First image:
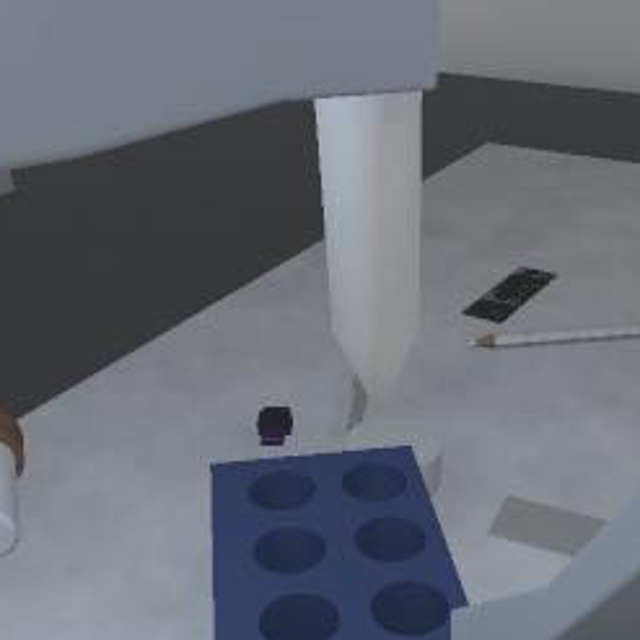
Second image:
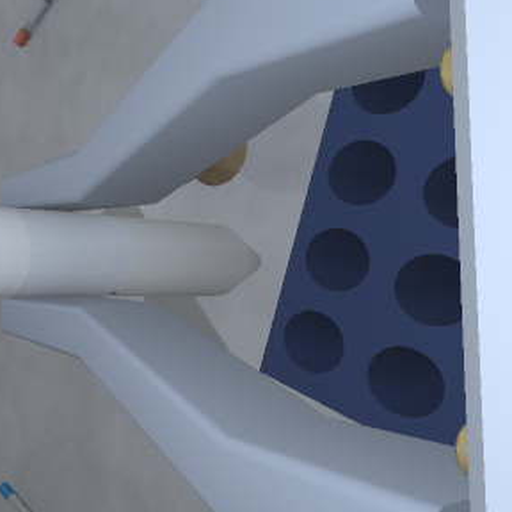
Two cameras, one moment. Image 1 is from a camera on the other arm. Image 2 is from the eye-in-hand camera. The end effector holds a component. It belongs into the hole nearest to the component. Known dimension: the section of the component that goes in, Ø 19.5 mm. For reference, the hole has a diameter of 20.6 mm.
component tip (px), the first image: x=378, y=395
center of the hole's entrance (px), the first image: x=390, y=538
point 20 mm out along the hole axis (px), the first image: x=391, y=479
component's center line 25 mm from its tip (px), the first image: x=374, y=292
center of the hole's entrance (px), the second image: x=335, y=259
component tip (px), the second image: x=253, y=261
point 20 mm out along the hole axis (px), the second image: x=297, y=259
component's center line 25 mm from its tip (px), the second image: x=195, y=259
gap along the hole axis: 45.0 mm
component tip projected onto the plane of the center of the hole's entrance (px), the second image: x=346, y=261
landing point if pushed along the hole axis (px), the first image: x=378, y=541
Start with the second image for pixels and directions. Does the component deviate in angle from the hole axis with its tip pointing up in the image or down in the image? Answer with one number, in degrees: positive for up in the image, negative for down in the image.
-1
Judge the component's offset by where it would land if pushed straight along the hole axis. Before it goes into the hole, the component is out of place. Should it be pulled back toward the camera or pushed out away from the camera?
Pushed out
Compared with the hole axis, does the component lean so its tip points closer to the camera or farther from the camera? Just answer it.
farther
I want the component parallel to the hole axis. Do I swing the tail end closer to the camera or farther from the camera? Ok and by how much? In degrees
3° farther
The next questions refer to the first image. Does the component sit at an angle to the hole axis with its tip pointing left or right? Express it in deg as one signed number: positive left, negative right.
-2
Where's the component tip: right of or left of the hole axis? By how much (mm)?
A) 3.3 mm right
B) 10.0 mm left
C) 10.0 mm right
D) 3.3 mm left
D
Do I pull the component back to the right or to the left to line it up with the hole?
right
